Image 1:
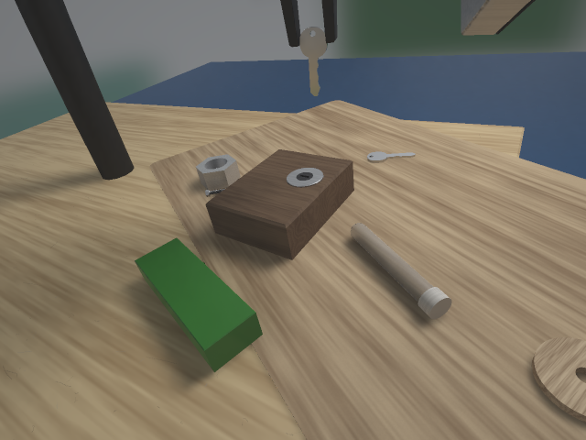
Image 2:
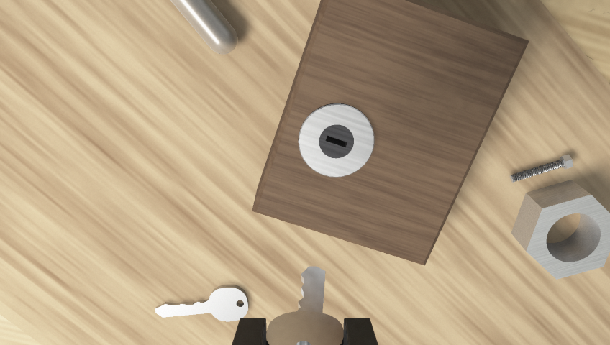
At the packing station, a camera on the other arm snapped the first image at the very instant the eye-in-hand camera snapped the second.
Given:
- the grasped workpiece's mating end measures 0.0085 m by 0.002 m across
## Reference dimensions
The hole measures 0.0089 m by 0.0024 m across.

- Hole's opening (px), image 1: (304, 176)
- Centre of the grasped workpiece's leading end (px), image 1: (316, 95)
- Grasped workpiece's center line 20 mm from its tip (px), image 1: (314, 69)
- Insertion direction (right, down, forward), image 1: [0.14, 0.80, 0.58]
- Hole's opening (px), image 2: (336, 141)
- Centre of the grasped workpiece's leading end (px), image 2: (312, 268)
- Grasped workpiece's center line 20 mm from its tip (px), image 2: (309, 300)
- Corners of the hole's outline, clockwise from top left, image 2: (327, 135), (347, 142), (345, 147), (325, 140)
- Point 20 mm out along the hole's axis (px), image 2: (339, 155)
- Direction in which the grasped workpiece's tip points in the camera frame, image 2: [0.07, -0.30, 0.95]
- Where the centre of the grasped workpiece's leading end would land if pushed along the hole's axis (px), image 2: (311, 203)
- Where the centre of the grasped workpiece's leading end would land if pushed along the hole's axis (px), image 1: (322, 161)

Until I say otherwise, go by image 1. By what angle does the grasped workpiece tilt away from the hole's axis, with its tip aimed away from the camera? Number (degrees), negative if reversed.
2

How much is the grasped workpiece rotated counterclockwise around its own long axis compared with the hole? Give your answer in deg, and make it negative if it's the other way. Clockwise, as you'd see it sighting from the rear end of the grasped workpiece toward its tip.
19

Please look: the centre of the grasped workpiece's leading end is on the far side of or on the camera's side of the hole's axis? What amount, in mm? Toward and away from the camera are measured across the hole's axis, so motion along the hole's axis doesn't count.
23.6 mm to the far side

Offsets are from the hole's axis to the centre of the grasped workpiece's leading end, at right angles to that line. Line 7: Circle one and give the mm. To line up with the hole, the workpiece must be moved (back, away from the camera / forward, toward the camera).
Forward, toward the camera, 23.6 mm

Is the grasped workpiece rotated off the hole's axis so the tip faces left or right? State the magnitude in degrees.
3° left

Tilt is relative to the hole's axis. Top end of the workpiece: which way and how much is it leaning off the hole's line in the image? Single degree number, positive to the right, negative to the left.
3°
